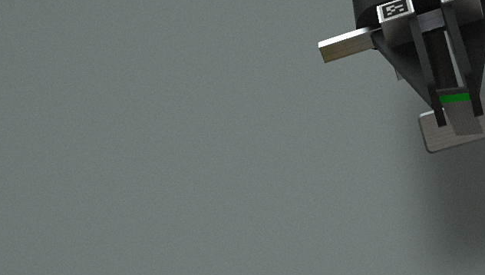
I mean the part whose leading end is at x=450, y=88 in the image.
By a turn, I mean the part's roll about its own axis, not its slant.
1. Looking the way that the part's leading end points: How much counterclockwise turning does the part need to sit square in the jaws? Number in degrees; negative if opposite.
-15
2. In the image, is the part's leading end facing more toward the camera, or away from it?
toward
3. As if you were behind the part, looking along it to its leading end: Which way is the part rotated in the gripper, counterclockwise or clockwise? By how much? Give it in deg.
counterclockwise, 15°
